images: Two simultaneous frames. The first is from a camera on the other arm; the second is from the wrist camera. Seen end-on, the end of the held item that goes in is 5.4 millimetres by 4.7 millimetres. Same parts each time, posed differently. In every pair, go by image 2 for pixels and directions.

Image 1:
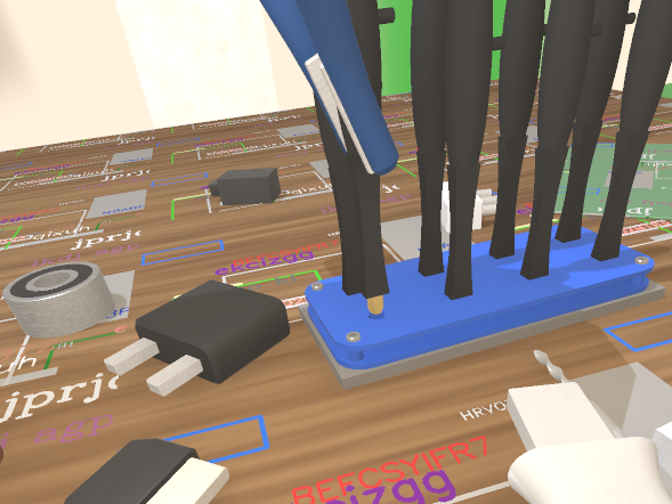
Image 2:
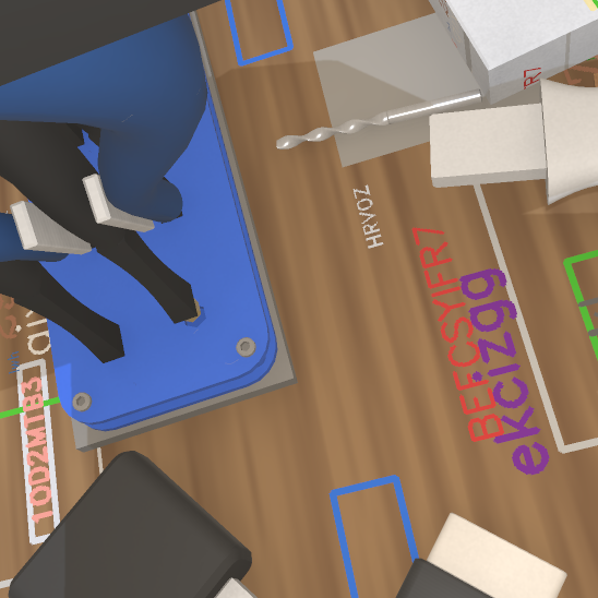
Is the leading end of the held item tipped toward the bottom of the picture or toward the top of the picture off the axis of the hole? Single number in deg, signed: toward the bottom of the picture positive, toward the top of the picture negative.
0
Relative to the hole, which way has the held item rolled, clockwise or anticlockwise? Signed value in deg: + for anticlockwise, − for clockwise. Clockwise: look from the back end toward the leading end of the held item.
0
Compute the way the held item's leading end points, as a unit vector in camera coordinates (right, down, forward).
[0.24, 0.35, 0.90]

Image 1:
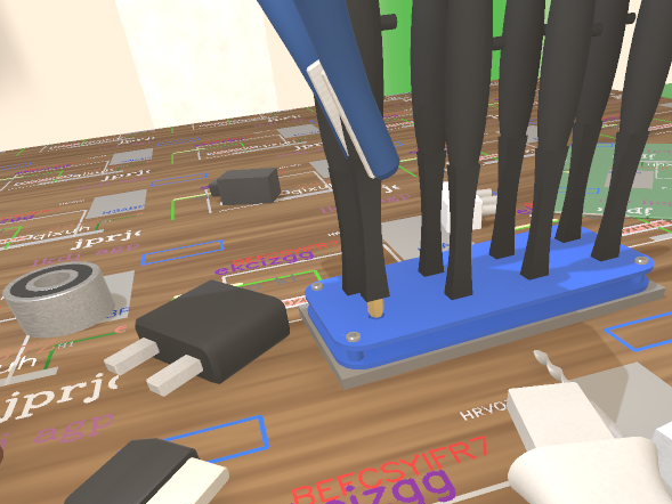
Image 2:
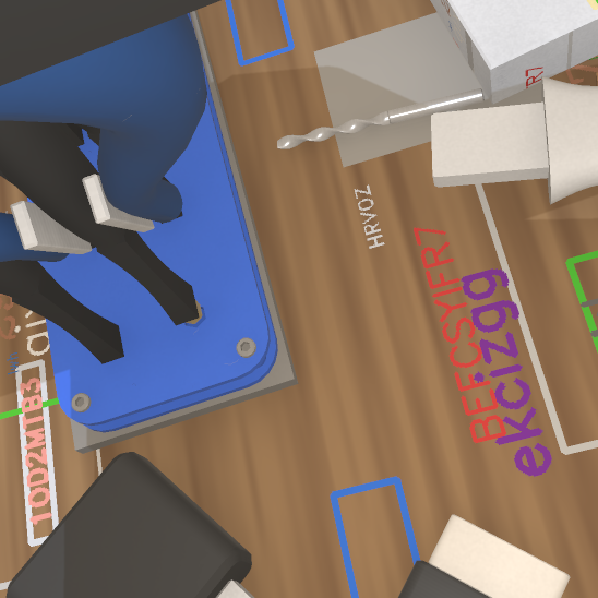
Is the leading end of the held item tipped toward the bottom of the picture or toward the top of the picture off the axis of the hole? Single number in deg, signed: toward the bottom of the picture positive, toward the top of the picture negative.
0
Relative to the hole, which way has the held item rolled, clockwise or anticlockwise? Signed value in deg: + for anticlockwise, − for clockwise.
0
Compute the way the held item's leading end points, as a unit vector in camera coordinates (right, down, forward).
[0.25, 0.36, 0.90]
